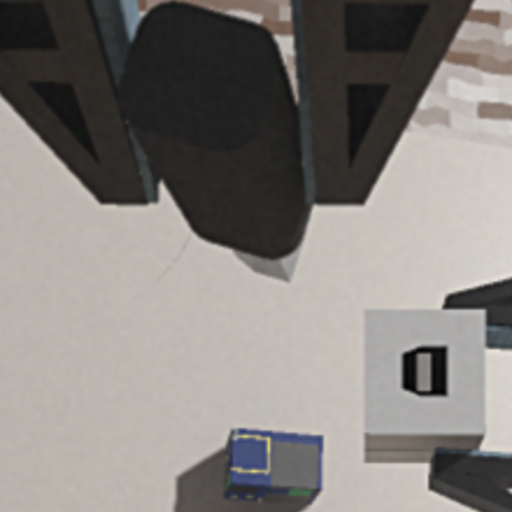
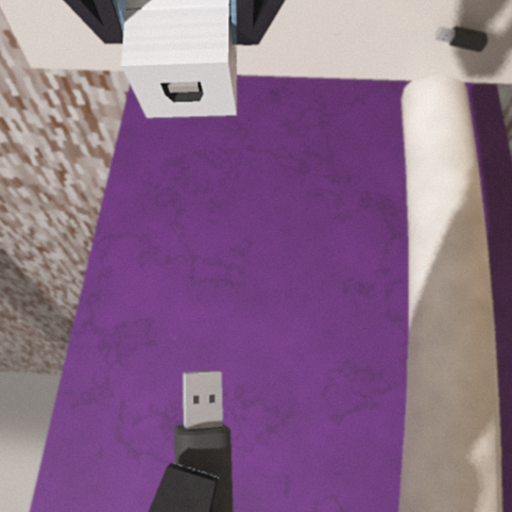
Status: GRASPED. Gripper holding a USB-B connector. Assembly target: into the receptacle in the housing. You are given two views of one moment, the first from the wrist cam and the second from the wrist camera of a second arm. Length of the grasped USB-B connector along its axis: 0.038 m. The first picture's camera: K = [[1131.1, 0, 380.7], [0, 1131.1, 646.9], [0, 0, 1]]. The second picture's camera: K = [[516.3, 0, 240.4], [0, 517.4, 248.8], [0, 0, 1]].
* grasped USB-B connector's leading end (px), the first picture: (271, 242)
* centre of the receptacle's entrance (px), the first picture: (424, 371)
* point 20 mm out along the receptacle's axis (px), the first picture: (430, 332)
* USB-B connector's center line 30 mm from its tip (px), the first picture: (217, 120)
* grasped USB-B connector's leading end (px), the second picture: (200, 371)
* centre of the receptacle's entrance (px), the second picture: (183, 92)
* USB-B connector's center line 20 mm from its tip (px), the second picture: (202, 464)
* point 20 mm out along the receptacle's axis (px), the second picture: (180, 178)
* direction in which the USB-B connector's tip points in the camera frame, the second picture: [-0.03, -0.98, 0.18]
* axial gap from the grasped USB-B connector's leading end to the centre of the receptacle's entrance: 58.8 mm
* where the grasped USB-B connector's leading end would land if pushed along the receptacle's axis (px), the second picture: (206, 136)
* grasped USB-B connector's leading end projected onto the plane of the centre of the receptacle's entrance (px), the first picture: (302, 384)
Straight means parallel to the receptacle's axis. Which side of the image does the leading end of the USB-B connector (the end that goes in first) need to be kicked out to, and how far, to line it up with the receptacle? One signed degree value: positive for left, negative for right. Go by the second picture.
-3°
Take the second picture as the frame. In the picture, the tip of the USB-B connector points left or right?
left
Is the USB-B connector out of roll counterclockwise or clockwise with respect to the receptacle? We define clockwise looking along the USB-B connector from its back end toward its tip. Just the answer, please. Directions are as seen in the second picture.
clockwise
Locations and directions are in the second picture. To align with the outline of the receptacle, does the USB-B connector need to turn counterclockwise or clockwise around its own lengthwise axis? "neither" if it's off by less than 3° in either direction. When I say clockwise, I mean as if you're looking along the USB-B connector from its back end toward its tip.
counterclockwise
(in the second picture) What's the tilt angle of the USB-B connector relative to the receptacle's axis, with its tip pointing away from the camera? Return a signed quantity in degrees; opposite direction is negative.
-4
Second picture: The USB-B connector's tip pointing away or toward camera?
toward
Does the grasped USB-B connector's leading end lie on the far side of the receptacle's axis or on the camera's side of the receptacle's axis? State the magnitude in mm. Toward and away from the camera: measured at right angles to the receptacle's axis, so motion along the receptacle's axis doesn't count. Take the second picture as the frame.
far side, 20.2 mm
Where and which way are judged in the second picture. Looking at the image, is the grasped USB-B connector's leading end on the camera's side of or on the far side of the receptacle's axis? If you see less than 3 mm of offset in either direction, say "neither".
far side
